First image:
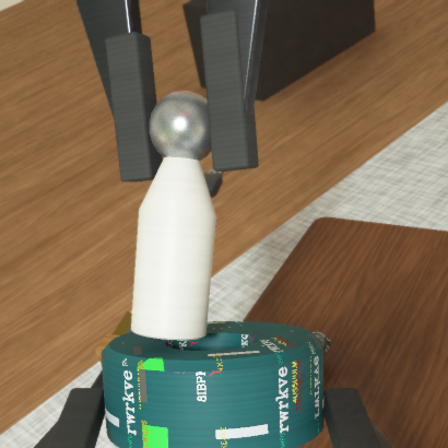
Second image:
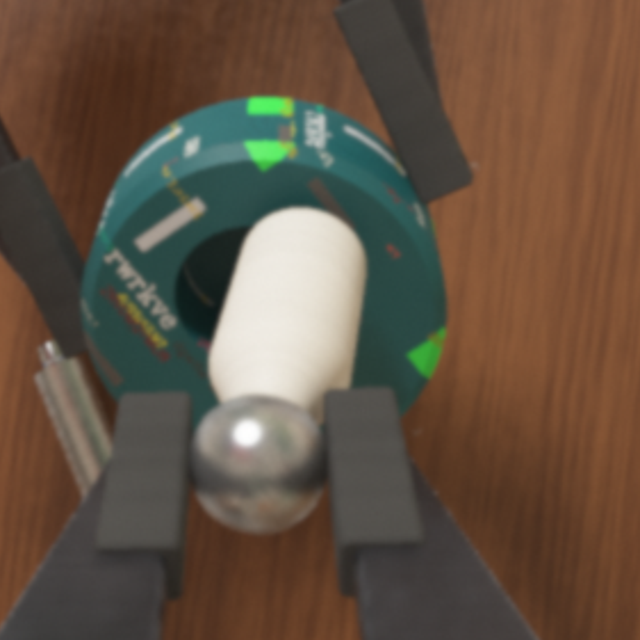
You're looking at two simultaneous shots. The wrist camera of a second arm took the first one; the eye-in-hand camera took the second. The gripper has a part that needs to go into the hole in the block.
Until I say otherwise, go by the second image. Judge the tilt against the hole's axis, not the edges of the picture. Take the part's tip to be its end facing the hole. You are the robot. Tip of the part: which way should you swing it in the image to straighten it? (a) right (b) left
b
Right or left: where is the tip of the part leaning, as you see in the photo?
right
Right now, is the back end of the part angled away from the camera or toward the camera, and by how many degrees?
Away from the camera, 4 degrees
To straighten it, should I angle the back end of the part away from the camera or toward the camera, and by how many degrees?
Toward the camera, 4 degrees
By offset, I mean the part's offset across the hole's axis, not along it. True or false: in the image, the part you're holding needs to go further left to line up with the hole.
True
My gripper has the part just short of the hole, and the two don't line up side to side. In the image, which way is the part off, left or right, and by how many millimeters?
Right, 9.0 mm
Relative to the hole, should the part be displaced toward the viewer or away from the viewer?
Away from the viewer
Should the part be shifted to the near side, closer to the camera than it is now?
No
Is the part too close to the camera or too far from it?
Too close
